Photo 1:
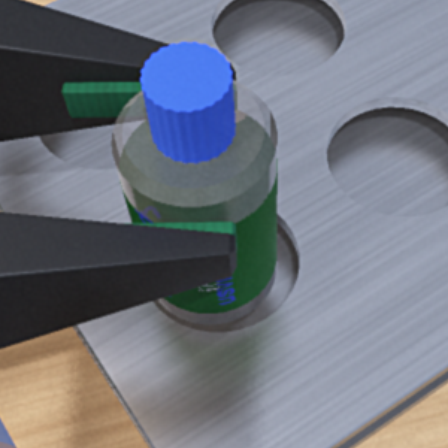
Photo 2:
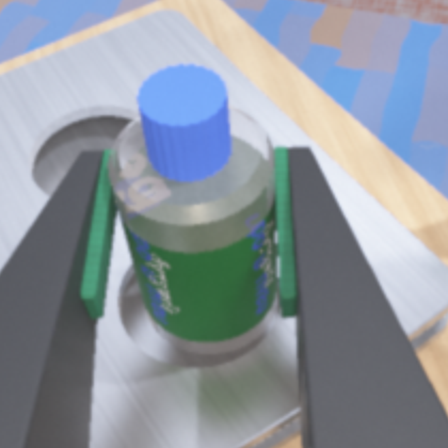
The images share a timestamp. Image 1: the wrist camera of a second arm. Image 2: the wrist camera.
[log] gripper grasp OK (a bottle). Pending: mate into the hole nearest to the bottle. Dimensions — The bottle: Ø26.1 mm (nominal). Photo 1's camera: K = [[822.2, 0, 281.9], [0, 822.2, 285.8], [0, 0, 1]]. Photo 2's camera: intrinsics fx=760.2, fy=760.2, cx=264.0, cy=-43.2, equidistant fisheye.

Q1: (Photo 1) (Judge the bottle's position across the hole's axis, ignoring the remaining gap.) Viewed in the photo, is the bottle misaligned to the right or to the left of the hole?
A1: Left
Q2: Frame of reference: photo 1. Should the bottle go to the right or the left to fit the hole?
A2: It should go to the right.
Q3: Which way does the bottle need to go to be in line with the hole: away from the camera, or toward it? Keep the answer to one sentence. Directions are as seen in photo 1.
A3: It needs to go away from the camera.
